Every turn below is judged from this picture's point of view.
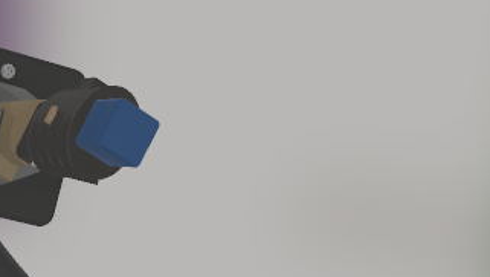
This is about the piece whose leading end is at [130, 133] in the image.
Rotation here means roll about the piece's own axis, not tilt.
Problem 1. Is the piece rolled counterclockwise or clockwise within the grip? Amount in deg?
Clockwise, 16°
